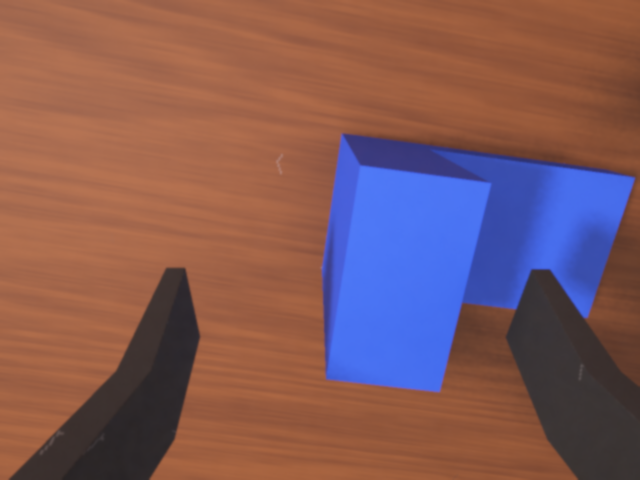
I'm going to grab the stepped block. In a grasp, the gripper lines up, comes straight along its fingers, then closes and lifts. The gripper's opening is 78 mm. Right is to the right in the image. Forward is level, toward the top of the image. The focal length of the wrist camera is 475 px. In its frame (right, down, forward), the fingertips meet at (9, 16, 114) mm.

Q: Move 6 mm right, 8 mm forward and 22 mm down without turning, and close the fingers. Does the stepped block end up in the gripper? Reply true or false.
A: true

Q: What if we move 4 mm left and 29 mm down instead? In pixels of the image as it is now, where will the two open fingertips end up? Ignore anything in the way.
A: (203, 262) and (464, 263)

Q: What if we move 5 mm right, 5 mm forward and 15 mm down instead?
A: (222, 262) and (514, 263)

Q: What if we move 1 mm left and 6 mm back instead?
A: (191, 325) and (510, 326)
